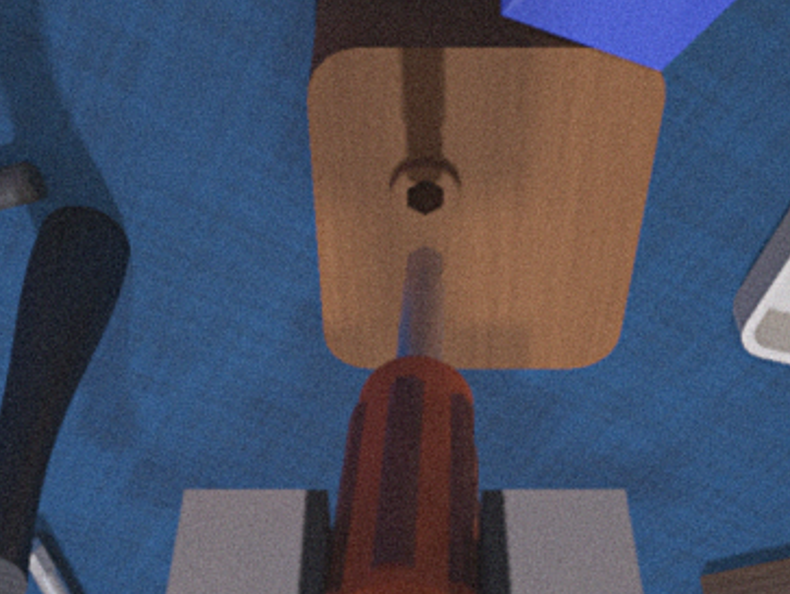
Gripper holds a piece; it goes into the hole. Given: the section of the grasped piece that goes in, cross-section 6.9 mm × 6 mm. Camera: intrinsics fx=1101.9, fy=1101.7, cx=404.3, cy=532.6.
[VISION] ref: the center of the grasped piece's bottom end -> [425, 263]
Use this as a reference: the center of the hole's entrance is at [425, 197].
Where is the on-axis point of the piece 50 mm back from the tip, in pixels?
[415, 412]

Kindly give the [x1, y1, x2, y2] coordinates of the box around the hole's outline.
[407, 180, 443, 214]

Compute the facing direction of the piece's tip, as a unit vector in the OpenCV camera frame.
[0.04, -0.60, 0.80]

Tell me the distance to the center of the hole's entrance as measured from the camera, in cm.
20.4 cm

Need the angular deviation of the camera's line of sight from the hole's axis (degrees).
33°

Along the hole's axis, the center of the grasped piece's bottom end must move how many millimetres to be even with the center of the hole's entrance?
14.1 mm

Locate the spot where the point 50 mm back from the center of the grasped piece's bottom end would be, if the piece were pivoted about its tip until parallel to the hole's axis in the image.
[429, 477]

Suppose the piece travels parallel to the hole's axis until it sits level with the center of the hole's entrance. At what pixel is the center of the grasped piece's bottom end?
[424, 215]

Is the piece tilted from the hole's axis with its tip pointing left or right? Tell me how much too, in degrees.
right, 2°

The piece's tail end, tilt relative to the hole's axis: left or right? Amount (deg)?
left, 2°

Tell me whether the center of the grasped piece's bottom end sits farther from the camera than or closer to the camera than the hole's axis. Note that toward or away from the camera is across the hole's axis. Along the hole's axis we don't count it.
farther

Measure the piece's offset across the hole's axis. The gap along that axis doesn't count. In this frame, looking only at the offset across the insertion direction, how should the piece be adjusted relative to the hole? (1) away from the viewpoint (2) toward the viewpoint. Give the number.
2

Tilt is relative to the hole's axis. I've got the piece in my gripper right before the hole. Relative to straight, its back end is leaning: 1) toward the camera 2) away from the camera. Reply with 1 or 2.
1

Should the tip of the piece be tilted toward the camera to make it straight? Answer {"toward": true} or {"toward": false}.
{"toward": true}

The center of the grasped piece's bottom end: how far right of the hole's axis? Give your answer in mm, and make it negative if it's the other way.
-0.3
